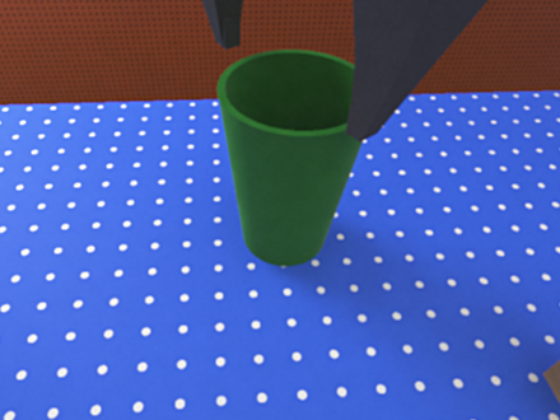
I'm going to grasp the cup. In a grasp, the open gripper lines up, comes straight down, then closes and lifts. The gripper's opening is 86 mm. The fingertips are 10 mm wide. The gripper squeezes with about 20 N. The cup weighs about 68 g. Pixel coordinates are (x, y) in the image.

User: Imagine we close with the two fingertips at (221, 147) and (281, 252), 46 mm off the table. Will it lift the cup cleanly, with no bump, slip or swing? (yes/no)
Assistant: yes
